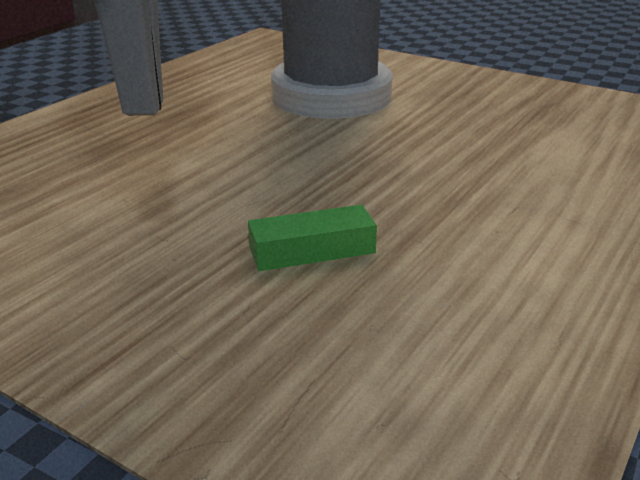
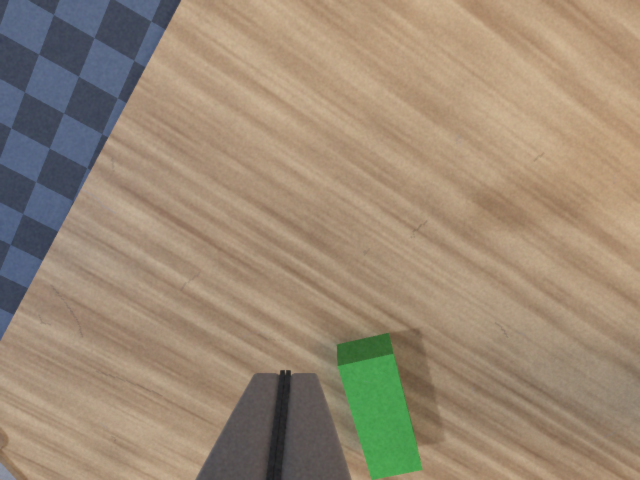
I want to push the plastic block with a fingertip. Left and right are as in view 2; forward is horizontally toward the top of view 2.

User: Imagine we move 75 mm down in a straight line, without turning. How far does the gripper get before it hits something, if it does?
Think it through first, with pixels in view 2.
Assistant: Path of the gripper's tip: (286, 392) to (299, 266)
Height above the table: 85 mm to 10 mm
Nothing is in the way.
Answer: All the way
